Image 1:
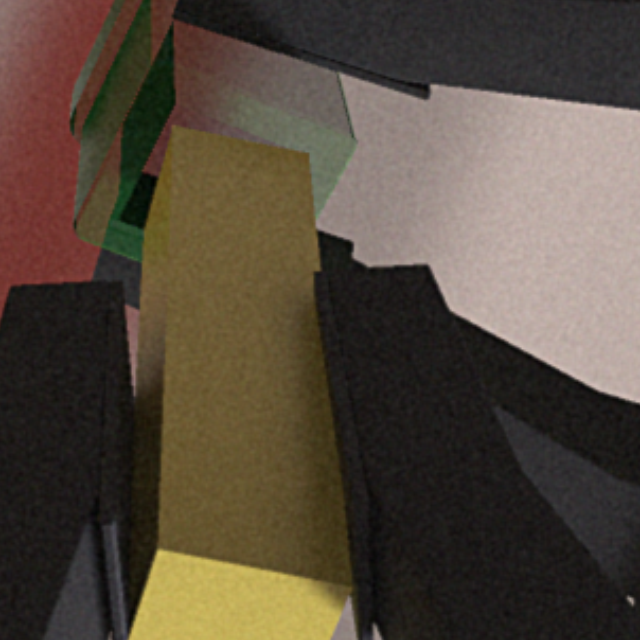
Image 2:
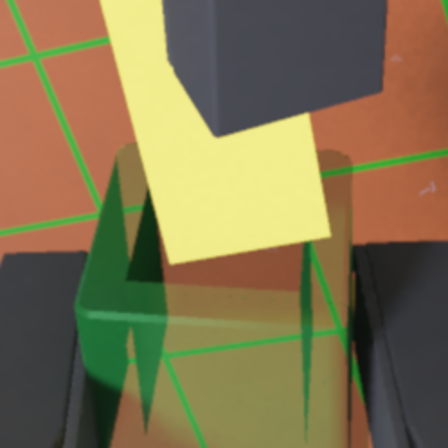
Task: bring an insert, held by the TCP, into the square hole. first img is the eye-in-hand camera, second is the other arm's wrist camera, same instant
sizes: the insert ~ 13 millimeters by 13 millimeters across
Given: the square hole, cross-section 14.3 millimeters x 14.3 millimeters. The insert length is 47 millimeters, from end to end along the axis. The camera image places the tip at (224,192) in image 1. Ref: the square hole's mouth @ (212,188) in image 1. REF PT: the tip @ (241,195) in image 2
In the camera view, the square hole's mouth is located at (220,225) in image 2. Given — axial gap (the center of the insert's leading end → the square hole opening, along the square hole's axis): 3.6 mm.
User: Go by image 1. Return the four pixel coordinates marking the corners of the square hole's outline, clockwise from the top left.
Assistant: (175,103), (310,156), (248,270), (117,220)
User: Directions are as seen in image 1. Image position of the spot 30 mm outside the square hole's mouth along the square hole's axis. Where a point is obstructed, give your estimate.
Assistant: (226,389)
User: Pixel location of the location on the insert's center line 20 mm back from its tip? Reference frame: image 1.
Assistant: (227,342)
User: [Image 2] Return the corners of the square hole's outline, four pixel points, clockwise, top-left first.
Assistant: (152,167), (308,174), (299,291), (125,281)
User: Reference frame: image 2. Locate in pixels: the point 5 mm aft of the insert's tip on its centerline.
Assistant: (231,150)
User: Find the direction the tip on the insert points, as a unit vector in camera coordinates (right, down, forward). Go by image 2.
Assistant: [0.21, 0.86, 0.46]
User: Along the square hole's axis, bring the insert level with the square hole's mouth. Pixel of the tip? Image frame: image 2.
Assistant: (243,228)
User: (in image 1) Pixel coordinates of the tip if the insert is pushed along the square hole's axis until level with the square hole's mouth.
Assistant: (223,173)
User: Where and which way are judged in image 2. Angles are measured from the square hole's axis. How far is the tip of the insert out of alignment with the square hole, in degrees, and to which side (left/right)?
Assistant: 7 degrees, right
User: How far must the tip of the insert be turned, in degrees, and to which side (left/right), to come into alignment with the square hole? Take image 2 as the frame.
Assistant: 7 degrees, left
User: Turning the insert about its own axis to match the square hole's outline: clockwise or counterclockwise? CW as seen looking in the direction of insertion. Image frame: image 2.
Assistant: Clockwise
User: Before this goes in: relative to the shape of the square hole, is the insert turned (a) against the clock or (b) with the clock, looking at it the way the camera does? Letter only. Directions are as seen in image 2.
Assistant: a
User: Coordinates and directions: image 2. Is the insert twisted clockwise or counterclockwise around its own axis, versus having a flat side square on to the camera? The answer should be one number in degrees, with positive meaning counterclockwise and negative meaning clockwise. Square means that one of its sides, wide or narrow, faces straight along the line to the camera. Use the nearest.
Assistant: -3
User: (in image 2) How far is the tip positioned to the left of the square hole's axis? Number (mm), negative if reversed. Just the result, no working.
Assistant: -2.0
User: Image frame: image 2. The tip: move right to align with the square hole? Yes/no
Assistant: No
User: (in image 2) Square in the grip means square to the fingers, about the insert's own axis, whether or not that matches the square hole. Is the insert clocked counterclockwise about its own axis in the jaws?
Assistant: No
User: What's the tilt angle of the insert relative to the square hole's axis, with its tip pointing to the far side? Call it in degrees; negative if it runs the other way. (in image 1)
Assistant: -6
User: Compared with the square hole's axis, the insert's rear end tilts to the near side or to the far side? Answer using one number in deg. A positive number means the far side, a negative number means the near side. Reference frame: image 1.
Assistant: 6
